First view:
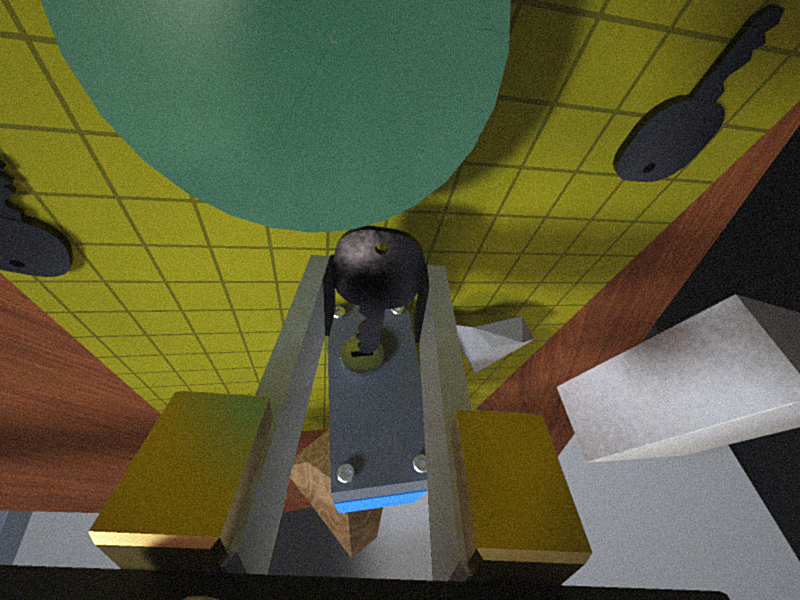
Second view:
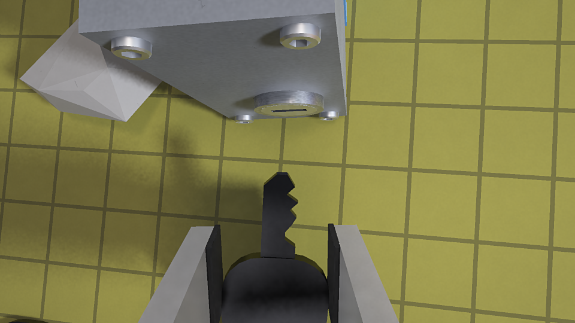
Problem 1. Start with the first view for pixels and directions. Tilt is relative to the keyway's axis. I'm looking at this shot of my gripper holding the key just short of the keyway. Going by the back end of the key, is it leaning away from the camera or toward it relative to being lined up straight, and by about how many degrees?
Away from the camera, 18.7°

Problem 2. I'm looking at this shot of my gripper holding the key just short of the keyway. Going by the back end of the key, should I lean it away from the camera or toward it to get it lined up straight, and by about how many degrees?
Toward the camera, 18.7°

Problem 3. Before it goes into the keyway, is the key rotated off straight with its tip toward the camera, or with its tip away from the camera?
It's rotated with its tip toward the camera.

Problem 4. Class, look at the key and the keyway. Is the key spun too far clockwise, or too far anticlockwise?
clockwise

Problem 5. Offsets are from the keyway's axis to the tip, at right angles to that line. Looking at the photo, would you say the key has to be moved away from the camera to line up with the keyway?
Yes

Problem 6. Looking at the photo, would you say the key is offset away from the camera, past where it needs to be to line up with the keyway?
No

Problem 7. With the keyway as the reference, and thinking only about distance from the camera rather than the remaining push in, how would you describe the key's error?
Closer to the camera than the target

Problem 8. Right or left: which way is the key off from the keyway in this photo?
It's off to the right.

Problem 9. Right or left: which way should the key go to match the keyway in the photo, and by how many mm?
Left, 1 mm

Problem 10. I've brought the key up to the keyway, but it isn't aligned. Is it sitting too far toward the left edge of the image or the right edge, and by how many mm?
The right edge, 1 mm

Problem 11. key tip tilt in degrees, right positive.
-5.1
